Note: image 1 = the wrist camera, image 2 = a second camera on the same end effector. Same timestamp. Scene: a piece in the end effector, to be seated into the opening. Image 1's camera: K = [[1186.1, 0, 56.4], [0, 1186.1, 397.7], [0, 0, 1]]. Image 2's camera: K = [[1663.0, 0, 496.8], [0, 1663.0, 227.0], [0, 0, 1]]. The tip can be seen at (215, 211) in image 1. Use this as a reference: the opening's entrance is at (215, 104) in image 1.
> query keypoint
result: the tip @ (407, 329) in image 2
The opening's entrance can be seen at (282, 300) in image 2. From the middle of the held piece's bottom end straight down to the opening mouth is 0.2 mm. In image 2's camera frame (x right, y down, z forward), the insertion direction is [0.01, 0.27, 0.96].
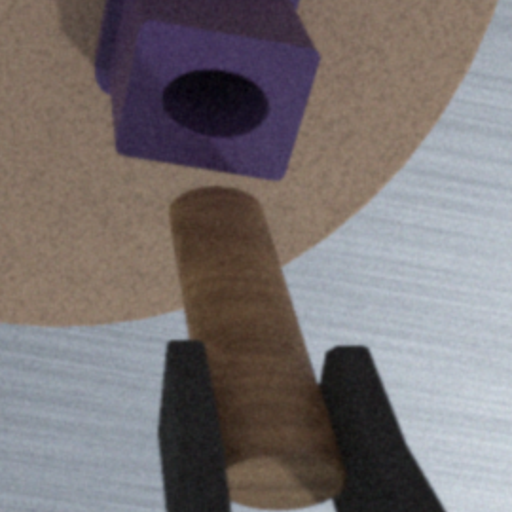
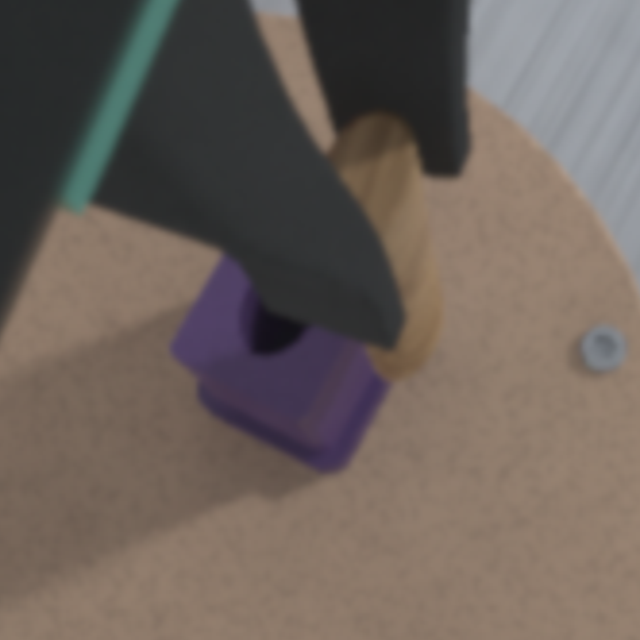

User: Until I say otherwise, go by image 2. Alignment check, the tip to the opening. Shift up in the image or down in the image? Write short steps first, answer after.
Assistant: Tip at (407, 329), opening at (282, 300)
Gap along the axis ≈ 0.2 mm
Pushed straight in, it lands at (407, 329)
Its miss has a component of 29.4 px down in the image
Scale that way ≈ 8.61 px/mm
Offset = 29.4 / 8.61 = 3.4 mm
=> up
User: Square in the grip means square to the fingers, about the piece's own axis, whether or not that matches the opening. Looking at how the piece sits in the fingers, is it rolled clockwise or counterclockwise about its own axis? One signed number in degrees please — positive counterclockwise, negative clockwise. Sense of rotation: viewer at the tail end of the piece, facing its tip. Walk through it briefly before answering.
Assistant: Across its tip, its midline runs from (380, 320) to (434, 338)
Square in the fingers, that would run from (380, 320) to (434, 338)
So it's rolled about 0°
=> 0
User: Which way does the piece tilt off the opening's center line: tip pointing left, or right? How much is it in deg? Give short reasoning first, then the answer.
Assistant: Tip at (407, 329)
50 mm back along its center line: (370, 206)
If it were straight, that would be at (370, 207)
The difference has a component of 0.8 px right
At about 11.86 px/mm, that's 0.8 / 11.86 = 0.1 mm
Its tail end leans asin(0.1 / 50) = 0° that way
=> 0°
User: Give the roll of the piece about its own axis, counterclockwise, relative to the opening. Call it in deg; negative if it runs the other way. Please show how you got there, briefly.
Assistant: Across its tip, its midline runs from (380, 320) to (434, 338)
Matched to the opening, that would run from (382, 316) to (432, 342)
So it's rolled about 8° counterclockwise
=> +8
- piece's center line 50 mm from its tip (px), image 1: (268, 433)
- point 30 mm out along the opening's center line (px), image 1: (245, 207)
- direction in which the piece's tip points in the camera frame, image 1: [0.01, -0.57, 0.82]
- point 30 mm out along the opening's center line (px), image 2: (240, 231)
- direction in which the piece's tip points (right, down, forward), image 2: [0.01, 0.27, 0.96]
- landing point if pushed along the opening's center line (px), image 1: (215, 210)
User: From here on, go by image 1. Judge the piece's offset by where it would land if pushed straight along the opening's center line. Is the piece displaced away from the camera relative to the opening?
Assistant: Yes
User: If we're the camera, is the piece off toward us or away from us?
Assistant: away from us
